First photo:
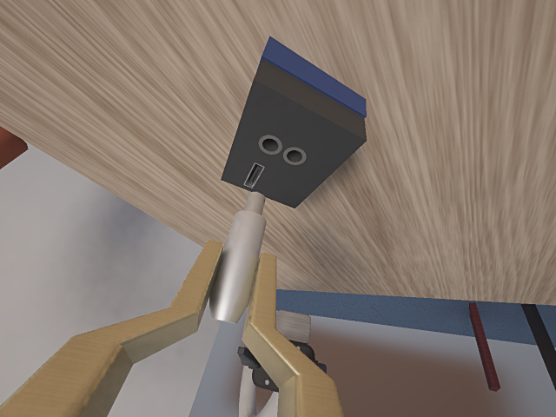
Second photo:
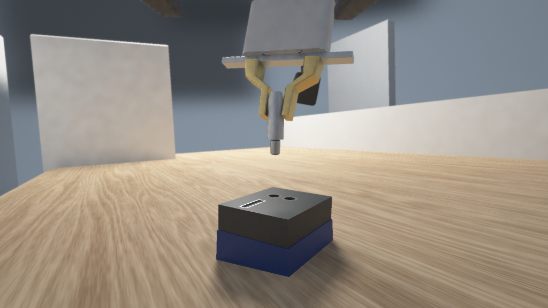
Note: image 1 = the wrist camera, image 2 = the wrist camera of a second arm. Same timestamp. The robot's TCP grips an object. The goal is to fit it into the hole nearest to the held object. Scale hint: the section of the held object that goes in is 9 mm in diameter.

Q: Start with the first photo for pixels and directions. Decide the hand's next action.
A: It's lined up and straight, so slide it straight in.
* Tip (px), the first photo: (257, 195)
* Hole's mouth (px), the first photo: (270, 145)
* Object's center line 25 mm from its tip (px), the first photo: (244, 241)
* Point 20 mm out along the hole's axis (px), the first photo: (263, 169)
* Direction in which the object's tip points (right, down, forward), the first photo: [0.16, -0.83, 0.54]
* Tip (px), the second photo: (275, 154)
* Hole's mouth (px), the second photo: (274, 195)
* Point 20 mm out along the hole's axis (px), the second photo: (274, 174)
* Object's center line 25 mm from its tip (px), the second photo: (275, 126)
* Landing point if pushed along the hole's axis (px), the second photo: (274, 195)
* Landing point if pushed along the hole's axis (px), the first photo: (270, 144)
